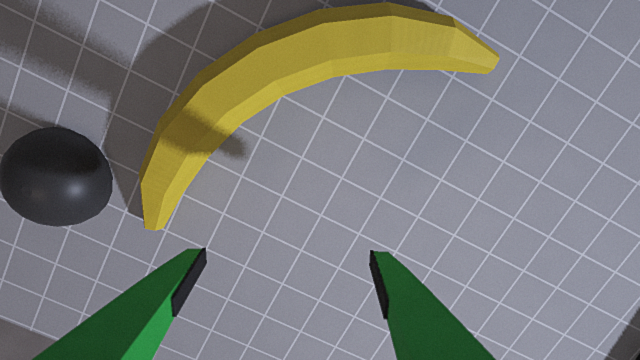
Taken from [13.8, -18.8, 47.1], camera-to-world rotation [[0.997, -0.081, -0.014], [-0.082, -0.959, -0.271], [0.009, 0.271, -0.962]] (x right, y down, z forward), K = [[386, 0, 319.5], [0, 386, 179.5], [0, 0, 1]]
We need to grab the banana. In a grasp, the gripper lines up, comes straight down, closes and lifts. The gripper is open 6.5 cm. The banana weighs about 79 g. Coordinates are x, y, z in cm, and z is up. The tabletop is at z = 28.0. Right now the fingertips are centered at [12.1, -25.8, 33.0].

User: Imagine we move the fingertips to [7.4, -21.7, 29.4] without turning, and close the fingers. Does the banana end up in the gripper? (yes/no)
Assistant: no

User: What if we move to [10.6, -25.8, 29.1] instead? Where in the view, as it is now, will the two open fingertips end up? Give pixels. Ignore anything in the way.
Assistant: [200, 220] and [330, 222]

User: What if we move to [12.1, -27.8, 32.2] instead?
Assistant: [219, 287] and [368, 289]

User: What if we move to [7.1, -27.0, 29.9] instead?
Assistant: [126, 254] and [260, 256]

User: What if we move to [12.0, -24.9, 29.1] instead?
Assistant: [223, 199] and [355, 202]

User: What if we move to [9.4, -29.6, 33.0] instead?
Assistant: [158, 339] and [311, 341]

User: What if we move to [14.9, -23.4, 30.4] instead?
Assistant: [277, 173] and [422, 175]
